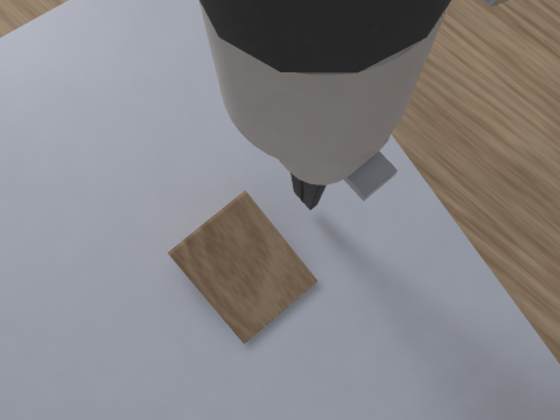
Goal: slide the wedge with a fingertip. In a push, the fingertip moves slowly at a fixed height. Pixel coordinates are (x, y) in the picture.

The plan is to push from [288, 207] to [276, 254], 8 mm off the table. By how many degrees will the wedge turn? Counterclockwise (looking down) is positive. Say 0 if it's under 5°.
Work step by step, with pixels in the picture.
In the picture, it goes mostly down.
The center of mass is at [235, 258].
The push's line passes right of the center of mass.
Pushing down, right of the center of mass, turns it clockwise.
Answer: -13
